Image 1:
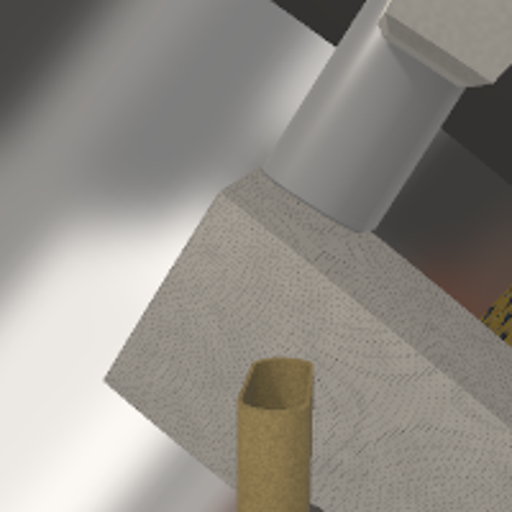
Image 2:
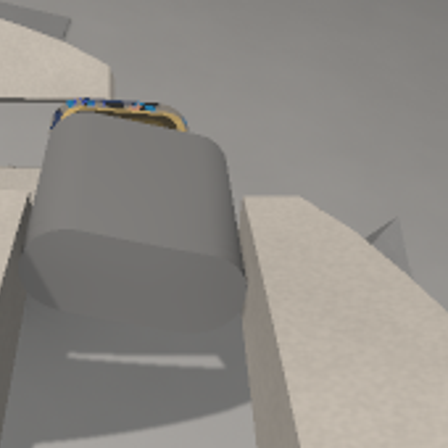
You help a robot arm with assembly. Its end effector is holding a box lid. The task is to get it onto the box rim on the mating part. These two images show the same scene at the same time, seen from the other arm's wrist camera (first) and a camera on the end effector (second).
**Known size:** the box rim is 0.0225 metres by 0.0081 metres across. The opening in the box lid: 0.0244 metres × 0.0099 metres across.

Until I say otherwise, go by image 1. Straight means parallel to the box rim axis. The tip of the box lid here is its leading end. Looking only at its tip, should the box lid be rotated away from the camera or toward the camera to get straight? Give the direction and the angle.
Toward the camera, 3°
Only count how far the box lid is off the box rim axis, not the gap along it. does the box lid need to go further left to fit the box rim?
yes
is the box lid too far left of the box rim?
no
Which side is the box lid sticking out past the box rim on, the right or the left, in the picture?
right
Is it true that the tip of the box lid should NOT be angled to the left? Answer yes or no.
yes
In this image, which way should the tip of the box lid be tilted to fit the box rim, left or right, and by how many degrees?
Right, 31 degrees
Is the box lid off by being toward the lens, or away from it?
Away from the lens, 1.8 mm.
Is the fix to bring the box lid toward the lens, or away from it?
Toward the lens, 1.8 mm.
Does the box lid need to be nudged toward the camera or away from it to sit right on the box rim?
Toward it
